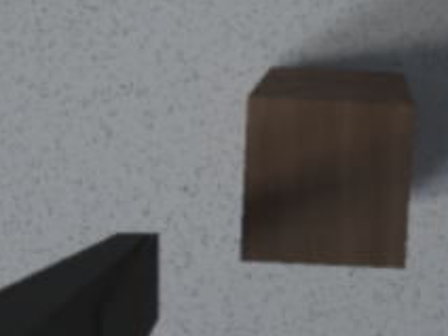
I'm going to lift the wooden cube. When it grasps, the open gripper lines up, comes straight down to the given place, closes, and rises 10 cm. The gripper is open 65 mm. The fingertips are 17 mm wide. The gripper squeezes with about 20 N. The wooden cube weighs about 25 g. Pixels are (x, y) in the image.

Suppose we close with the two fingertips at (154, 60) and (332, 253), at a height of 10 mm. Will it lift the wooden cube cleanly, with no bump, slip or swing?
No.
